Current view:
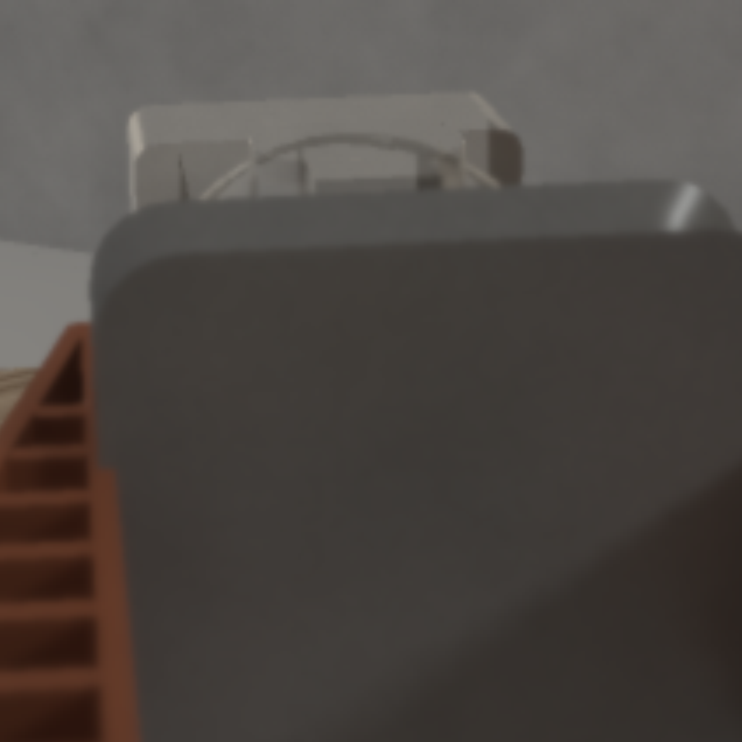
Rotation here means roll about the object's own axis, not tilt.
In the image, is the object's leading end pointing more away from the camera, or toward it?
away
